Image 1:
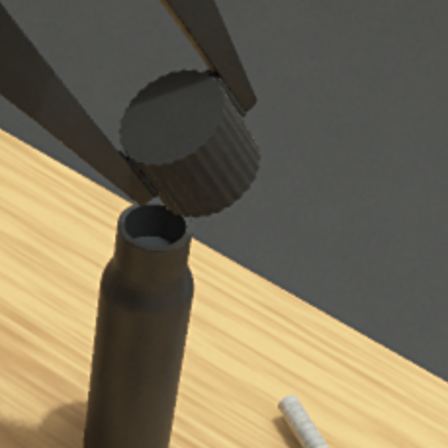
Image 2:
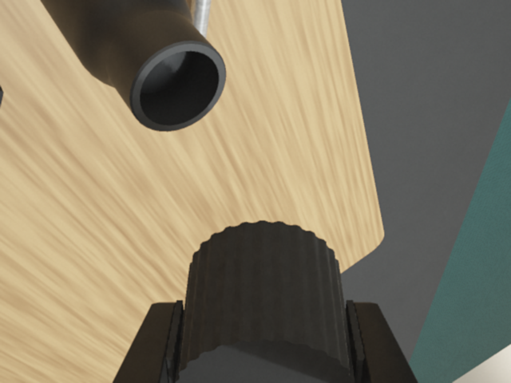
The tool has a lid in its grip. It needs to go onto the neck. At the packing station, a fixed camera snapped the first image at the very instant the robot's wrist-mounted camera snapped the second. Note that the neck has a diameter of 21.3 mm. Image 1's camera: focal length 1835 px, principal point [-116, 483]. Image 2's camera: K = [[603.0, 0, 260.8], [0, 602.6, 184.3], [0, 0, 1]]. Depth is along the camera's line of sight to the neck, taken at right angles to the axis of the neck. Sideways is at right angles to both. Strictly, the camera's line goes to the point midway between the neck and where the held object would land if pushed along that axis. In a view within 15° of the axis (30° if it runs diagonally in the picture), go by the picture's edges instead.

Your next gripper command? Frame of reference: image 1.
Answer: Swing the lid's back end 27 degrees right and 16 degrees away from the camera, pivoting on its leading end. Move the lid 12.0 mm left and 15.6 mm away from the camera. Then slide it straight on.
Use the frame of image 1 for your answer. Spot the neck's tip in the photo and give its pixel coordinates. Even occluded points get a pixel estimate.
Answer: [155, 225]
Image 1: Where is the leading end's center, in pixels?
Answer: [208, 170]
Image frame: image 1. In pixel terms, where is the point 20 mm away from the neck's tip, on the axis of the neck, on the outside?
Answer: [162, 170]
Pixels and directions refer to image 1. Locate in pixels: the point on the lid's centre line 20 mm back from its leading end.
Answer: [178, 127]
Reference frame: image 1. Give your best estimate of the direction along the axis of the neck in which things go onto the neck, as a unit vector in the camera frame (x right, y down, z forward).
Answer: [0.02, 0.63, 0.77]
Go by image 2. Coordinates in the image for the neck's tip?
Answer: [180, 89]
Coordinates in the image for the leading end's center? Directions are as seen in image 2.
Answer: [264, 274]
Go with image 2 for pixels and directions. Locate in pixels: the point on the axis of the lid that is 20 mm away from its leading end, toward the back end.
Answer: [264, 367]
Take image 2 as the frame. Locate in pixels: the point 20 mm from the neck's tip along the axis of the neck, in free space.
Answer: [228, 149]
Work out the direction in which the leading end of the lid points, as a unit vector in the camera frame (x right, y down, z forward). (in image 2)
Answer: [0.00, -0.65, 0.76]
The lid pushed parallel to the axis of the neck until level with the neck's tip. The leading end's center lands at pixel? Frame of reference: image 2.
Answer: [183, 161]
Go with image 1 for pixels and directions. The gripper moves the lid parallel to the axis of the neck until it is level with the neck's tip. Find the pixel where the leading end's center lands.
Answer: [192, 268]
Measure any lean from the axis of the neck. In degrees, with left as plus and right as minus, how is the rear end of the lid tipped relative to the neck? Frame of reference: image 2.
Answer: +25°
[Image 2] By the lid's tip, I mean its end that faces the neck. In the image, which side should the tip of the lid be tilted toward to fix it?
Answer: Left
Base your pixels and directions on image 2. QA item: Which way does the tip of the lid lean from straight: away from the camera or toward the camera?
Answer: The tip leans 19° away from the camera.
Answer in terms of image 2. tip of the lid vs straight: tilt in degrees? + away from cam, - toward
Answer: +19°
